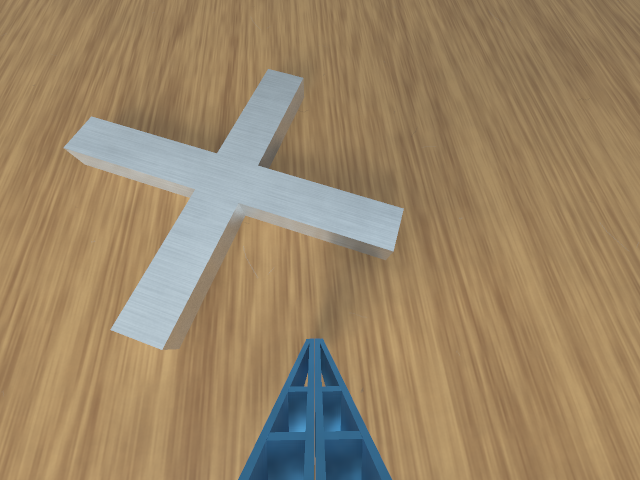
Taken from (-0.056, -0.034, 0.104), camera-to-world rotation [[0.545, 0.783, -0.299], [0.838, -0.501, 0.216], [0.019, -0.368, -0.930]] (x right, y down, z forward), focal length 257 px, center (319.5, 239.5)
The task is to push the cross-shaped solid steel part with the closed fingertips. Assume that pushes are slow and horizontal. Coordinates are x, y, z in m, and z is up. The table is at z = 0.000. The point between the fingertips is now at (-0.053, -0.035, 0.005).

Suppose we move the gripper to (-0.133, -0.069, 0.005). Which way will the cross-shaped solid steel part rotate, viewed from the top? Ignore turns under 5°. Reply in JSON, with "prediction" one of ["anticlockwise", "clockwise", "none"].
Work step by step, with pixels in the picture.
The push goes from (314, 349) to (145, 223).
In the picture, it goes mostly left.
The center of mass is at (231, 184).
The push's line passes below the center of mass.
Pushing left, below the center of mass, turns it clockwise.
Answer: {"prediction": "clockwise"}
